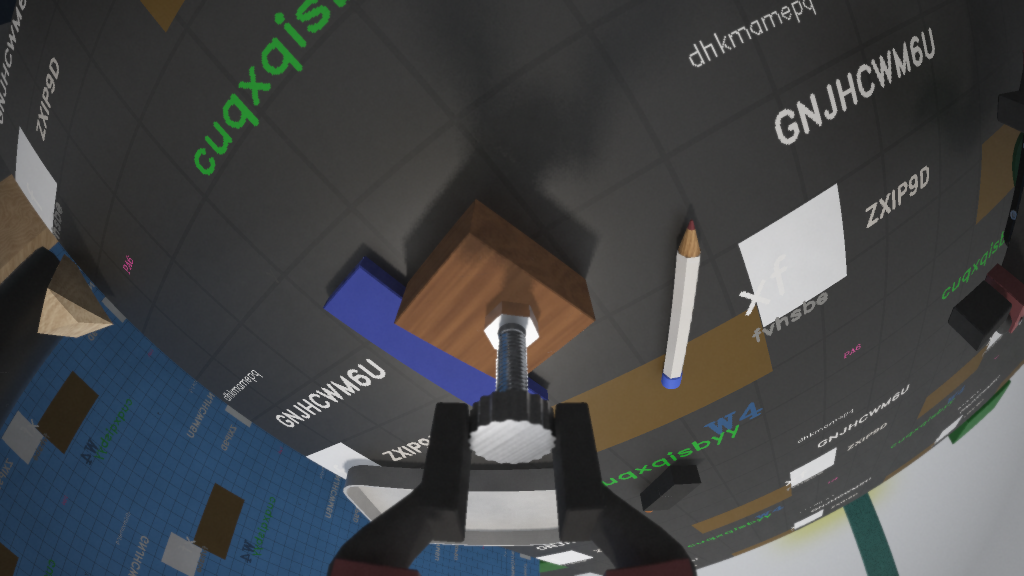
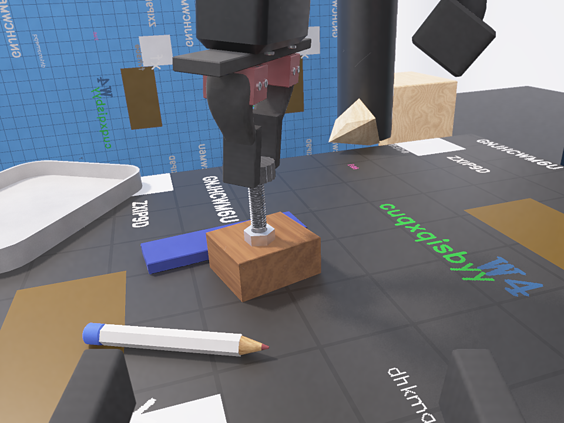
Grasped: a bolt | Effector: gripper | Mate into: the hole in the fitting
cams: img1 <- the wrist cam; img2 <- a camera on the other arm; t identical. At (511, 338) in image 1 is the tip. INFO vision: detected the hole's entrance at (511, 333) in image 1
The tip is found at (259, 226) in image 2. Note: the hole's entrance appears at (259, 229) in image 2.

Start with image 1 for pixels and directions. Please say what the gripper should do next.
It's lined up and straight, so slide it straight in.
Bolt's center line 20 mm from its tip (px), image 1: (511, 383)
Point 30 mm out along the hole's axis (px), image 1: (511, 403)
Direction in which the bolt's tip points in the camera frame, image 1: [0.00, -0.60, 0.80]
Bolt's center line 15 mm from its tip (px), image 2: (257, 204)
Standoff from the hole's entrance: 2.3 mm
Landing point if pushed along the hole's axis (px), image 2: (259, 229)
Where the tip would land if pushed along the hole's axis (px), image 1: (511, 333)
